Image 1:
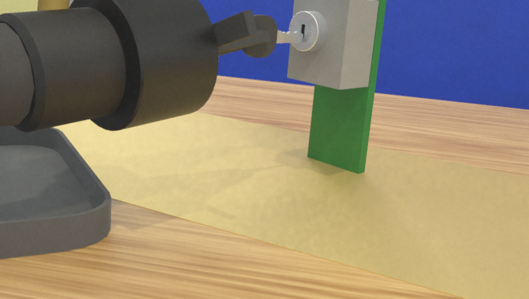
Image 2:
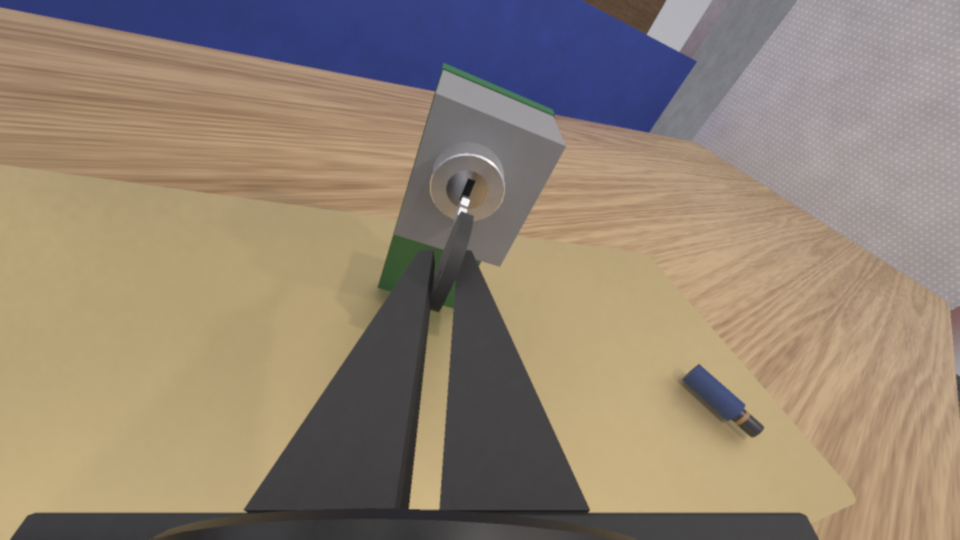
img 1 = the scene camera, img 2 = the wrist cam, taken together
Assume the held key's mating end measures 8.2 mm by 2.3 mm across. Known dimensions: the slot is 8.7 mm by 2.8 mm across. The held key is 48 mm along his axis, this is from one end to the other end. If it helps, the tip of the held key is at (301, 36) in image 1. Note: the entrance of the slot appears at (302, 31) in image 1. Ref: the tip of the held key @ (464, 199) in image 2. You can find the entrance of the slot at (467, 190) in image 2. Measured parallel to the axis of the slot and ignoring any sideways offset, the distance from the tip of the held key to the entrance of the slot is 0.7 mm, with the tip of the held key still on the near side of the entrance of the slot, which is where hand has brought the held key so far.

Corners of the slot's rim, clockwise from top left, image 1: (301, 24), (305, 24), (303, 38), (300, 37)
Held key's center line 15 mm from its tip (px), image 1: (284, 36)
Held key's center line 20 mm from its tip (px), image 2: (456, 230)
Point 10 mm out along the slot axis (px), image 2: (466, 205)
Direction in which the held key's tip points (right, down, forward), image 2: [0.08, -0.61, 0.78]
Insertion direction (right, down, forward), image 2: [0.00, -0.64, 0.77]
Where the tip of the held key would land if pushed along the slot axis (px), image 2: (464, 198)
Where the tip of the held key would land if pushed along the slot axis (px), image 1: (302, 36)
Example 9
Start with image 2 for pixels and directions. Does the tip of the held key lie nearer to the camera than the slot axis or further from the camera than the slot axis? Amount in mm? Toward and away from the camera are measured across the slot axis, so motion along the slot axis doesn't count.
3 mm further
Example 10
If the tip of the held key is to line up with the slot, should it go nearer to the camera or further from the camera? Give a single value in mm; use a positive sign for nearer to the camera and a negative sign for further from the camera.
3
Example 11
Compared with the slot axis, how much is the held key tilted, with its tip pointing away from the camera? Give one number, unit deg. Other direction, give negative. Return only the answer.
1.3
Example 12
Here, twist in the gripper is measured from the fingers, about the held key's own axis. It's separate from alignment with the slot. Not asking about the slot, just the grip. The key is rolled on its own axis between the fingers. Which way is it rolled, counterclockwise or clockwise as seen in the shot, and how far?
Clockwise, 21.9°
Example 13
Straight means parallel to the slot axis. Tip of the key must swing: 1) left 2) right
1
